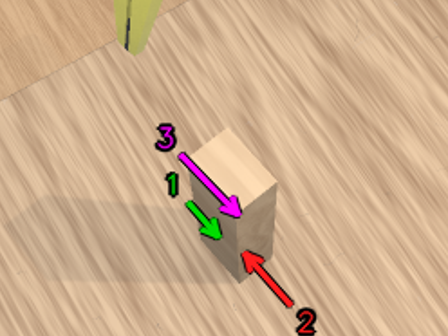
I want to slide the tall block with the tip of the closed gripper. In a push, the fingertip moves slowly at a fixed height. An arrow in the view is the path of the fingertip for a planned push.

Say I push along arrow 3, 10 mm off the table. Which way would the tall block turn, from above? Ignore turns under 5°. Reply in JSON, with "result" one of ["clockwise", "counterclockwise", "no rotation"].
{"result": "clockwise"}
